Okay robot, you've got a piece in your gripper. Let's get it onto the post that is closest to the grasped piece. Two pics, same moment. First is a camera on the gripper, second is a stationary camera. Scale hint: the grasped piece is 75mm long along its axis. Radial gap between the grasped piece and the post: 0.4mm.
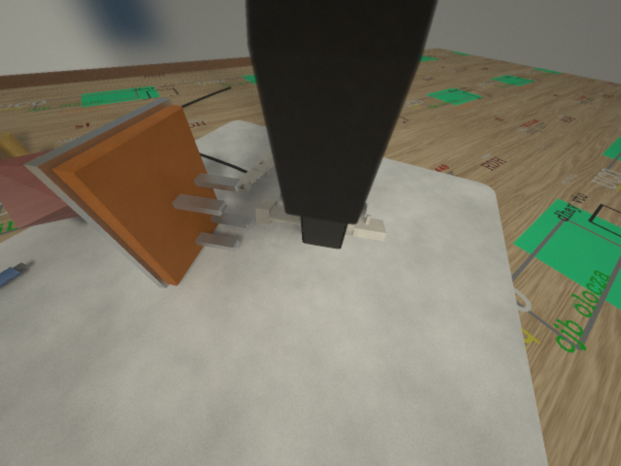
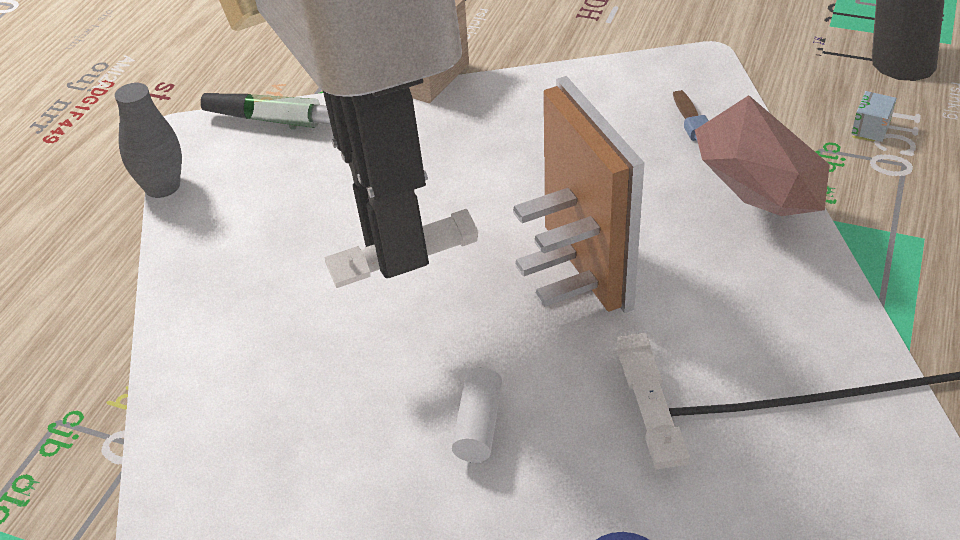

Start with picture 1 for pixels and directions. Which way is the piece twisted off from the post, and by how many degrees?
Clockwise, 17.3°

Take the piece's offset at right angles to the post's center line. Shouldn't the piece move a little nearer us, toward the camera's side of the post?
No

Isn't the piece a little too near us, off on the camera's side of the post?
Yes

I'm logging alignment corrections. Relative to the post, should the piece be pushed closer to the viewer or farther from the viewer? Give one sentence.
It should be pushed farther from the viewer.

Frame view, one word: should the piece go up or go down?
down

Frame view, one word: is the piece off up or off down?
up

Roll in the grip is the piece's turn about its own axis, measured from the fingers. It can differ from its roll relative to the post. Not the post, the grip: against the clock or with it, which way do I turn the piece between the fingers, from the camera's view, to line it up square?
against
